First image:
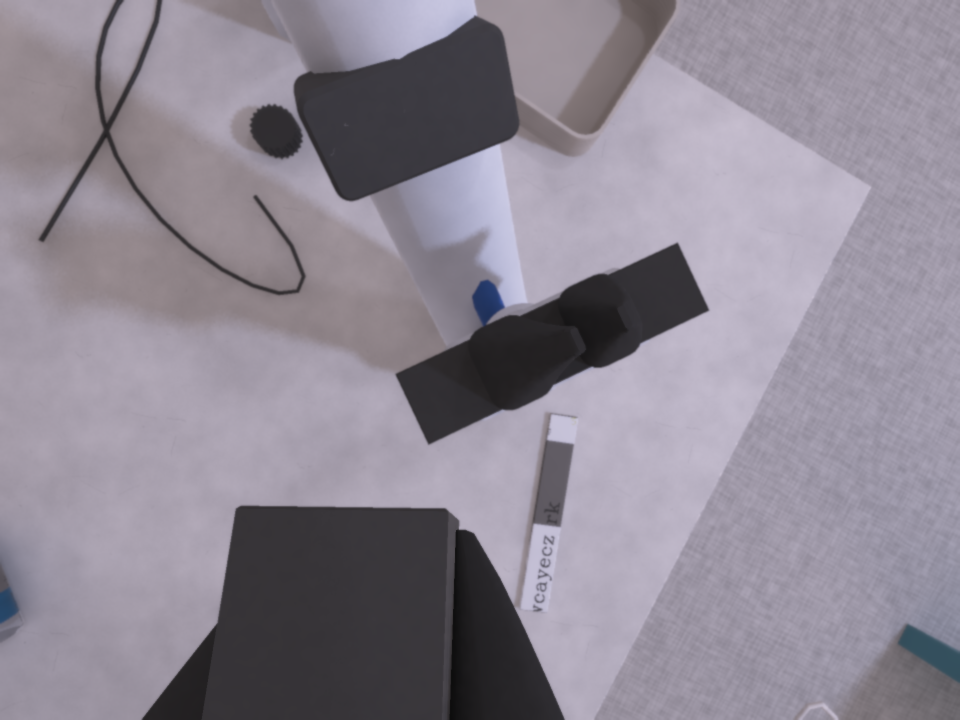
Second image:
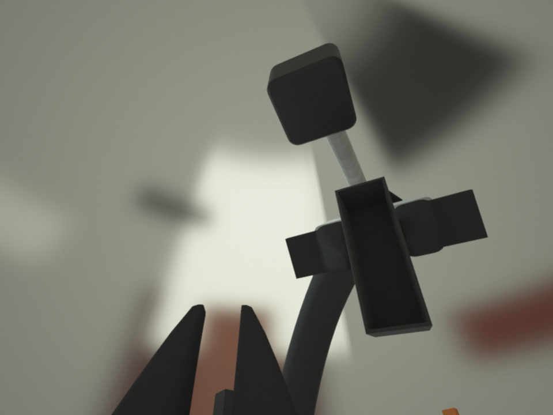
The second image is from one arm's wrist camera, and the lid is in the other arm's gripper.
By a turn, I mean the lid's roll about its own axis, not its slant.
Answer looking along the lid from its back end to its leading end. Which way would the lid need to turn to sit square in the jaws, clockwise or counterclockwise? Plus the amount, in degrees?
clockwise, 1°
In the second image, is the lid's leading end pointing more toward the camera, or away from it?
toward
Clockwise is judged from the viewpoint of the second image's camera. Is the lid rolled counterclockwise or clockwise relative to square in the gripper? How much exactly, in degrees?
clockwise, 1°
